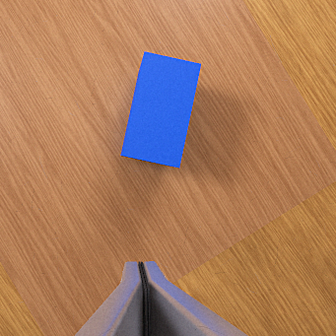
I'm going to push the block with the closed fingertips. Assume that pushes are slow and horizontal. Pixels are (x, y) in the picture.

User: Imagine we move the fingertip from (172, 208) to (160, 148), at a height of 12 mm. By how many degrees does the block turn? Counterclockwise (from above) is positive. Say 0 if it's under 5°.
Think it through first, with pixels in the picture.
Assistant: In the picture, it goes mostly up.
The center of mass is at (156, 114). Projected to the push's height, it's at (153, 117).
The push's line passes through the center of mass.
Pushing up, through the center of mass, slides it with almost no turn.
Answer: 0
